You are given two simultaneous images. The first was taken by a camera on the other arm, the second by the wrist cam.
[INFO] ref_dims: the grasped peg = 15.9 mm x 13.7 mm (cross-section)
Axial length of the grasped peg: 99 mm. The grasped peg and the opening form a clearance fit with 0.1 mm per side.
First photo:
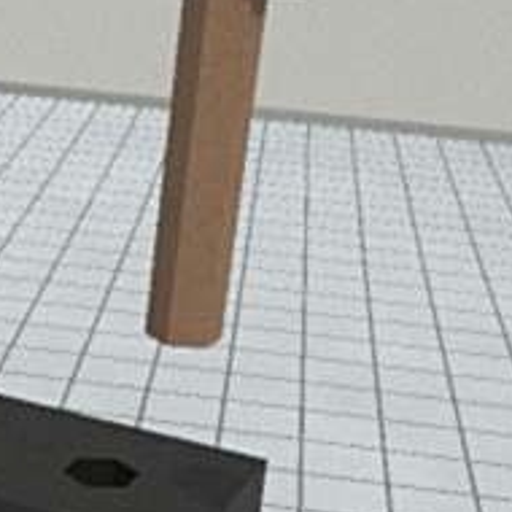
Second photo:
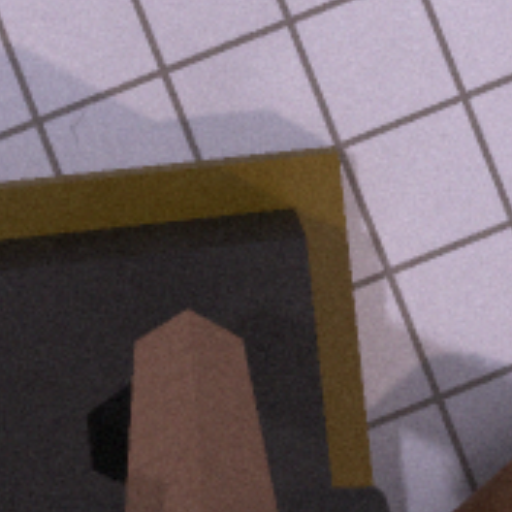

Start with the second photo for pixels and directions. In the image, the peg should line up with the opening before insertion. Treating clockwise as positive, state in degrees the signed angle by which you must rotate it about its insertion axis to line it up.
-5°

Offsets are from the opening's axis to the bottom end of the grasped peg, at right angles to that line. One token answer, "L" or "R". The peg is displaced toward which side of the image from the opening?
R

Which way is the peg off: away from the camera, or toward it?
toward

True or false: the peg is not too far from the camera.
True
